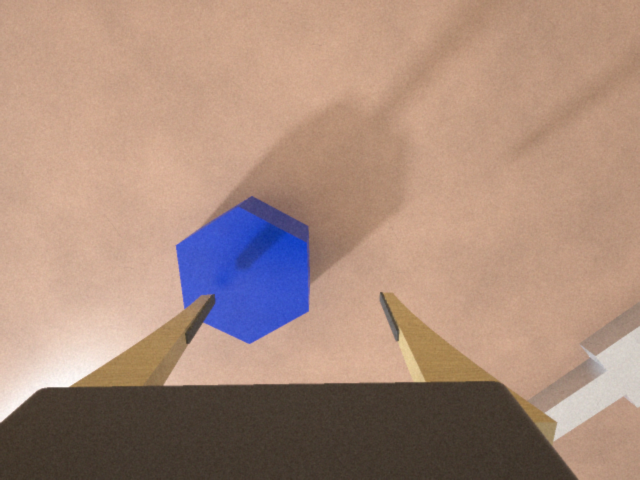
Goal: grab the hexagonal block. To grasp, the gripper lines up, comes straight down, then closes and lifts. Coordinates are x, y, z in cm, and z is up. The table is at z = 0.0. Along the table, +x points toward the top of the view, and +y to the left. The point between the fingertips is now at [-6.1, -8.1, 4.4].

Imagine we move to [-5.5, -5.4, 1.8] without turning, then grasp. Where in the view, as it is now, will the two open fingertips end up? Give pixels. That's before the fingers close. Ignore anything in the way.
[178, 267] and [321, 265]

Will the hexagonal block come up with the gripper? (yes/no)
yes

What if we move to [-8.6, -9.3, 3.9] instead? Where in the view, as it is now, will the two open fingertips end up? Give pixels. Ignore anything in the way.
[245, 339] and [398, 337]
